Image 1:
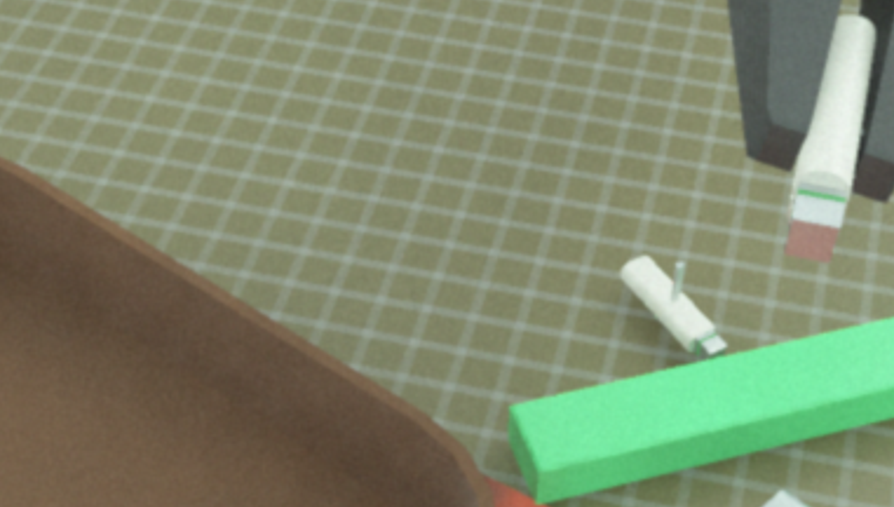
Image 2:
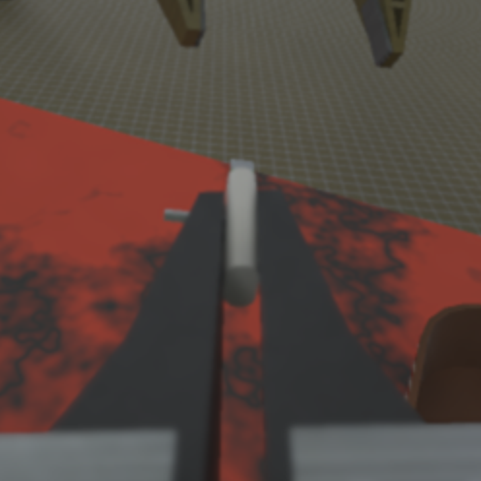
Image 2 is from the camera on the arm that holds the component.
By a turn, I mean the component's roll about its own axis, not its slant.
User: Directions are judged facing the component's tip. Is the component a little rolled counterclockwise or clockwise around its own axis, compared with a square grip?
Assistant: counterclockwise
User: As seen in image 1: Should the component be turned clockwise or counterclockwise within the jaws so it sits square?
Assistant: clockwise
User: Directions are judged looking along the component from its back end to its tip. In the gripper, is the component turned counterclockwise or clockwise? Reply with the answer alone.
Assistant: clockwise
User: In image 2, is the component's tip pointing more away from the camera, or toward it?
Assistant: away
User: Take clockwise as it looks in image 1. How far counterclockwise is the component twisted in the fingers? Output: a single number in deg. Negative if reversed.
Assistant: 9
